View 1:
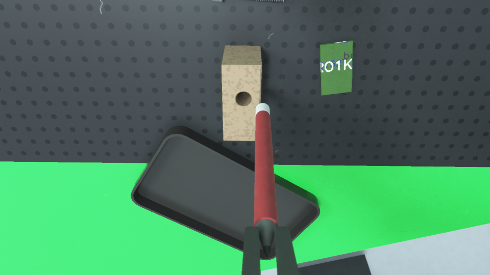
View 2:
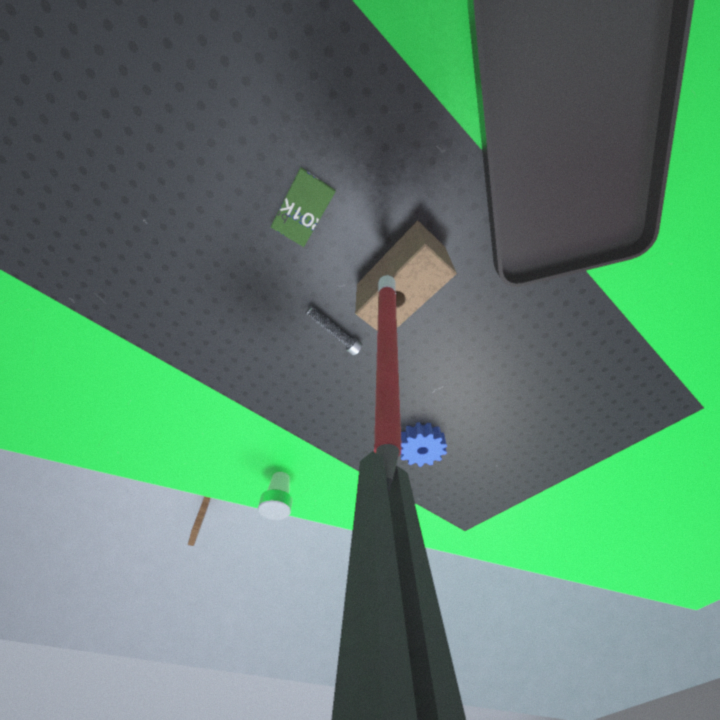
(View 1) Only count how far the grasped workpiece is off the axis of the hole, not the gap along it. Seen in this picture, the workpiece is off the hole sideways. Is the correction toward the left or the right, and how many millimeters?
Toward the left, 13.6 mm

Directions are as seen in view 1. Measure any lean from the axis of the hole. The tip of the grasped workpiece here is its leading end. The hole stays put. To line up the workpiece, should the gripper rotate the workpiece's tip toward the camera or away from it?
Rotate the tip 4° toward the camera.

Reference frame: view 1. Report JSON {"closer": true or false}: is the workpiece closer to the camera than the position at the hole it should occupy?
{"closer": false}

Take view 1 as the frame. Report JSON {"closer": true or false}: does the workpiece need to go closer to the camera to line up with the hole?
{"closer": true}
